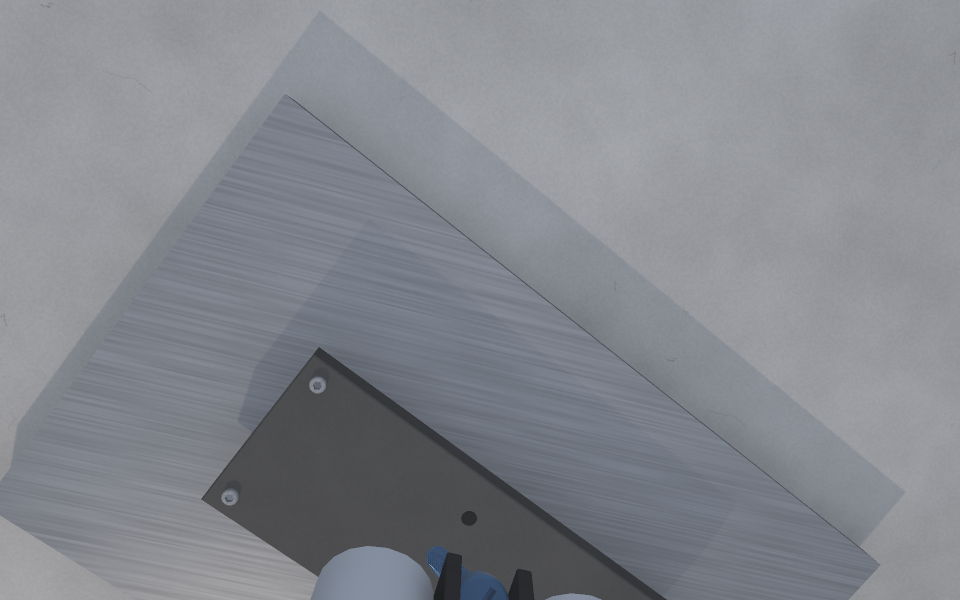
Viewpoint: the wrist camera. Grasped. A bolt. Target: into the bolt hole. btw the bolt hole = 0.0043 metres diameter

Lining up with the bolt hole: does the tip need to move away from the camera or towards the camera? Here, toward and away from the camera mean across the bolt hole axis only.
away
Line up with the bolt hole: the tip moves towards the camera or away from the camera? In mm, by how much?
39.5 mm away
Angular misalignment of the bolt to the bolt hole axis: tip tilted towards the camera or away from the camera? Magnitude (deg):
20° away
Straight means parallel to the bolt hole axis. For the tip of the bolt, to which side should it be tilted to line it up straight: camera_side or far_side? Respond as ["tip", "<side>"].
["tip", "camera_side"]
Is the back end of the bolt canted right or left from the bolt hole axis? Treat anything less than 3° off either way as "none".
right
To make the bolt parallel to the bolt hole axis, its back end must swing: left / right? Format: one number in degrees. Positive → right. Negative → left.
-11
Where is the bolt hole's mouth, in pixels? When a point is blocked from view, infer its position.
(469, 518)
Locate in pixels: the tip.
(437, 557)
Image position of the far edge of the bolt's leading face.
(438, 568)
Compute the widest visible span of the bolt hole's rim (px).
16
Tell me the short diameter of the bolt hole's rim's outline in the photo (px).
15
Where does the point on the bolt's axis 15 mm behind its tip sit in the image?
(461, 584)
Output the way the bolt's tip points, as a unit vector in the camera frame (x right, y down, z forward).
[-0.23, 0.19, 0.95]
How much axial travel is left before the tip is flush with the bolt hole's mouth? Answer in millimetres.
81.6 mm
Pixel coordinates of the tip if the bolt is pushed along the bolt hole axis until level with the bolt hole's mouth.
(436, 376)
